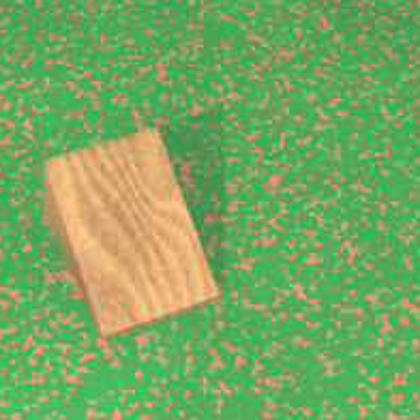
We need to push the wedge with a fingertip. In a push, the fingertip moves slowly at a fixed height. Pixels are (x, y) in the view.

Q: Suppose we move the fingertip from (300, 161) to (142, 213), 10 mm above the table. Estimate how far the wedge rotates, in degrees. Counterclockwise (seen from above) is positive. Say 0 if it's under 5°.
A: 0
